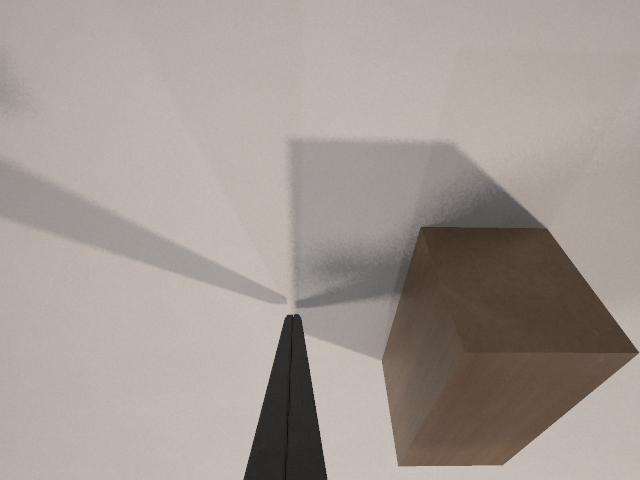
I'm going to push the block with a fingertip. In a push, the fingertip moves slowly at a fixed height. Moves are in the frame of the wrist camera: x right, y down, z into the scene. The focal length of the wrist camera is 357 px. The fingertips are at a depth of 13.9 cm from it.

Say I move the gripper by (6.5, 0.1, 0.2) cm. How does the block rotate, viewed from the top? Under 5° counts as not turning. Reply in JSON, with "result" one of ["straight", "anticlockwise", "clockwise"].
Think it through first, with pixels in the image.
The push goes from (293, 317) to (457, 318).
In the image, it goes mostly right.
The center of mass is at (465, 358). Projected to the push's height, it's at (452, 318).
The push's line passes through the center of mass.
Pushing right, through the center of mass, slides it with almost no turn.
Answer: {"result": "straight"}

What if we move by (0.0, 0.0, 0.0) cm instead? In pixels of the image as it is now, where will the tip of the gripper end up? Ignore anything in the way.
(293, 317)

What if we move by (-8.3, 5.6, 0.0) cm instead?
(80, 461)
